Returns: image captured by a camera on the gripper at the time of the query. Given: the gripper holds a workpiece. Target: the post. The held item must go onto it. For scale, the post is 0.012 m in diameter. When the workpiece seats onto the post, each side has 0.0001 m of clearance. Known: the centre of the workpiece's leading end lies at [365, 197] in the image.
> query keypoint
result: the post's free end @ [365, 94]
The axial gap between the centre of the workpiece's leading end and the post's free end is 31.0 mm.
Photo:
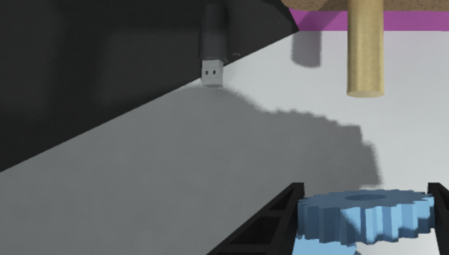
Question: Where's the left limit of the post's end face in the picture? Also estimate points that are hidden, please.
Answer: [346, 94]

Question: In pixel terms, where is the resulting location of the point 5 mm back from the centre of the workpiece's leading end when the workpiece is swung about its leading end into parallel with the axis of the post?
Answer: [365, 215]

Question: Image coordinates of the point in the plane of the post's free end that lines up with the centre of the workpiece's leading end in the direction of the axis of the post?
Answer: [365, 92]

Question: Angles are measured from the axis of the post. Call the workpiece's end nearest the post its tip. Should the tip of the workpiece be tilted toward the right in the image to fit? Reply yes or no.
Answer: yes

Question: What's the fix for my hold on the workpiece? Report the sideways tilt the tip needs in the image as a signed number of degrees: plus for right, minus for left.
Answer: 2°

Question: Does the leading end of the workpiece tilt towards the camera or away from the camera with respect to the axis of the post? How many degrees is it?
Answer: towards, 2°
